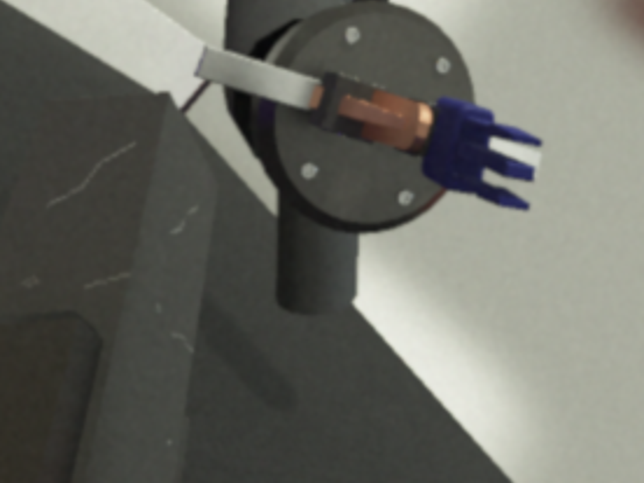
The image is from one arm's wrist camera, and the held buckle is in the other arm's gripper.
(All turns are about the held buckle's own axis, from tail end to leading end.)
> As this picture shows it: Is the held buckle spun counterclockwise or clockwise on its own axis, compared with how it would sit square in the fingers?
Counterclockwise
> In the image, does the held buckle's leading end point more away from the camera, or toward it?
Toward
